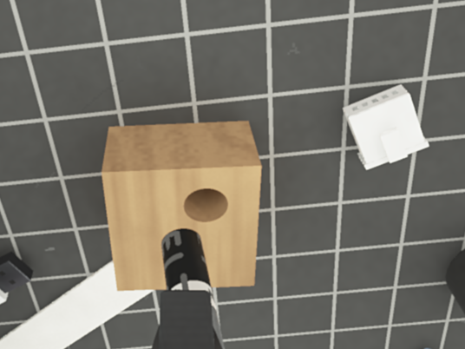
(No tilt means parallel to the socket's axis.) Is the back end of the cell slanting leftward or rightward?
It slants rightward.

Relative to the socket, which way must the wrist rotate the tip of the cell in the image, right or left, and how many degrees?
Right, 5 degrees

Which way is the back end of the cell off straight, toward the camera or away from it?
Away from the camera, by 2°.

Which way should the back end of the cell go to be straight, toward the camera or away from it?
Toward the camera, by 2°.

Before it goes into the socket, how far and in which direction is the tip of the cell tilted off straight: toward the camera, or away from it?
2° toward the camera

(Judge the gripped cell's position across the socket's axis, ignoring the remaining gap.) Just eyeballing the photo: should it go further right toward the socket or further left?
It should go further right.
